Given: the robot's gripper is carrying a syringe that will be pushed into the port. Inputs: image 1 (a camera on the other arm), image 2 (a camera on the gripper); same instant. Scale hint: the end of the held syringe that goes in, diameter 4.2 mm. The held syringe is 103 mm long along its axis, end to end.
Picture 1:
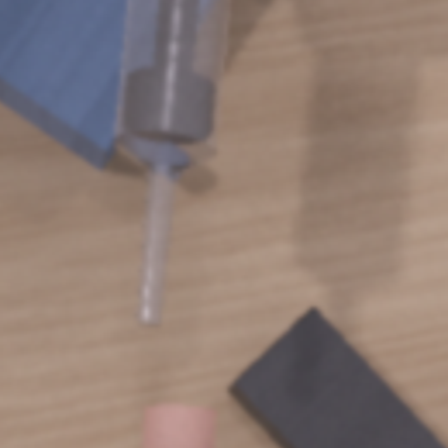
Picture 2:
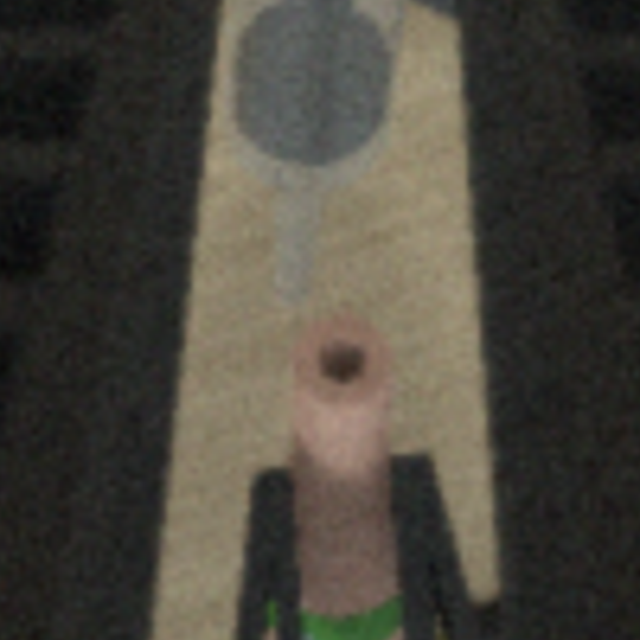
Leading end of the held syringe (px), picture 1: [148, 324]
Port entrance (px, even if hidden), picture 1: [180, 410]
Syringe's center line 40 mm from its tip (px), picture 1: [176, 31]
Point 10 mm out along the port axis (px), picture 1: [183, 336]
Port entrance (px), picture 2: [342, 359]
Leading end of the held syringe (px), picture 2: [290, 291]
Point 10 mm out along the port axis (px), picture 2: [344, 297]
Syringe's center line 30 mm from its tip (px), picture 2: [311, 78]
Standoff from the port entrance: 11.4 mm
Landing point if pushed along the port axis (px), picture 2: [291, 362]
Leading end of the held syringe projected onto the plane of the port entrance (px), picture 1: [144, 408]
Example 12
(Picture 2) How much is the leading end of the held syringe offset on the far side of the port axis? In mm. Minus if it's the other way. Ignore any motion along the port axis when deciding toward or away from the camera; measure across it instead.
-0.2
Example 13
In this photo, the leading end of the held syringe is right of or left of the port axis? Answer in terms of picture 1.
Left
